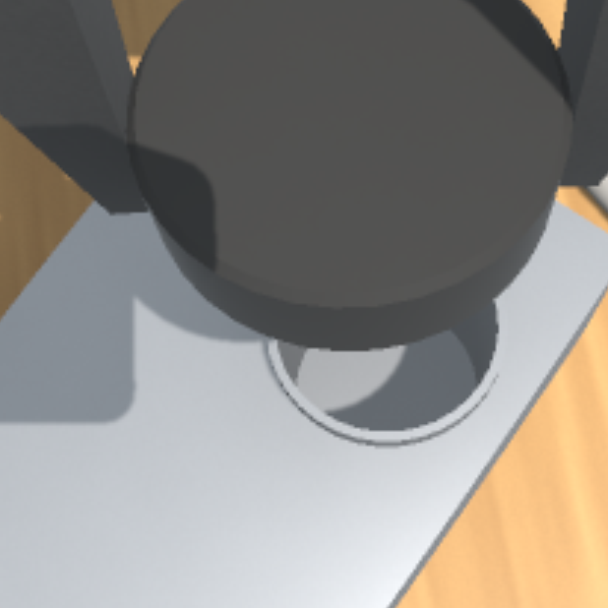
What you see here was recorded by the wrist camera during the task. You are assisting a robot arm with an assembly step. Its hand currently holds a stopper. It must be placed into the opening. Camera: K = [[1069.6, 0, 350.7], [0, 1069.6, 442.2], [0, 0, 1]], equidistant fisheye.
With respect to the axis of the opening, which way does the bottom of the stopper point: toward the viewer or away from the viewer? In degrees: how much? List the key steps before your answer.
Bottom at [357, 254]
30 mm back along its center line: [350, 132]
If it were straight, that would be at [349, 141]
The difference has a component of 9.6 px away from the viewer
At about 8.72 px/mm, that's 9.6 / 8.72 = 1.1 mm
Its rear end leans asin(1.1 / 30) = 2° that way, so its bottom points toward the viewer
Final answer: 2° toward
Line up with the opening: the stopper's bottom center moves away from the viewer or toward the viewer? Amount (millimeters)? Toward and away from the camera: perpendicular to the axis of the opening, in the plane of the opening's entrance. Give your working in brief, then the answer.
Bottom at [357, 254], opening at [386, 322]
Gap along the axis ≈ 16.3 mm
Pushed straight in, it lands at [360, 298]
Its miss has a component of 24.8 px away from the viewer
Scale that way ≈ 6.77 px/mm
Offset = 24.8 / 6.77 = 3.7 mm
Final answer: 3.7 mm toward
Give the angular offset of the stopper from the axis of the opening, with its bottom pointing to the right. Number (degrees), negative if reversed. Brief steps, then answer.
Bottom at [357, 254]
30 mm back along its center line: [350, 132]
If it were straight, that would be at [349, 141]
The difference has a component of 0.4 px to the right
At about 10.07 px/mm, that's 0.4 / 10.07 = 0.0 mm
Its rear end leans asin(0.0 / 30) = 0° that way
Final answer: 0
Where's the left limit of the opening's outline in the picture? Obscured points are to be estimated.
[275, 326]
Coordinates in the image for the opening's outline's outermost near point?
[390, 431]
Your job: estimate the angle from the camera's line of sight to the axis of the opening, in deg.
19
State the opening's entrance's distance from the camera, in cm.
14.9 cm
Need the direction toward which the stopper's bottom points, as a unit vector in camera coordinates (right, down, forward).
[0.03, 0.25, 0.97]
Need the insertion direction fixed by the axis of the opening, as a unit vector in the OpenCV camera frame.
[0.03, 0.21, 0.98]
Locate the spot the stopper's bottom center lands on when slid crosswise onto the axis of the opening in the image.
[387, 281]
